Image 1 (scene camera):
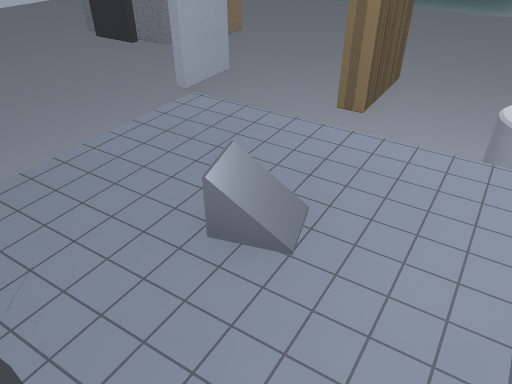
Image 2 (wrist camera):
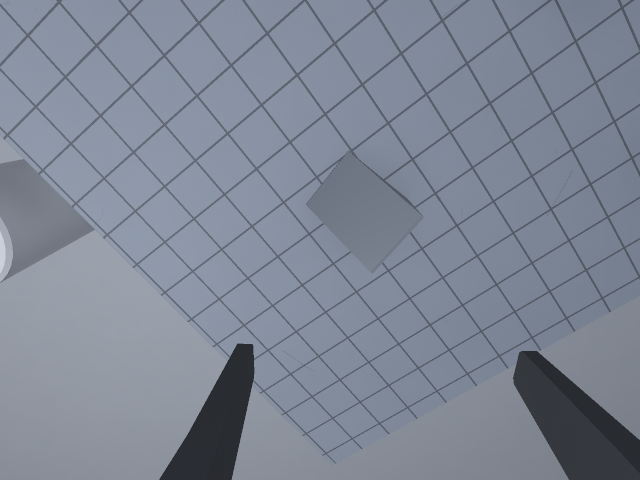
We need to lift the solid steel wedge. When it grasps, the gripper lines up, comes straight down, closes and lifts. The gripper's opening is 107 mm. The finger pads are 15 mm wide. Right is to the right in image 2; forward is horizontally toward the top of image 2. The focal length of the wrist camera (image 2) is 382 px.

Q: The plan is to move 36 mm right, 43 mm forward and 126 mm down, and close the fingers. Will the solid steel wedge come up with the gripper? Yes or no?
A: No
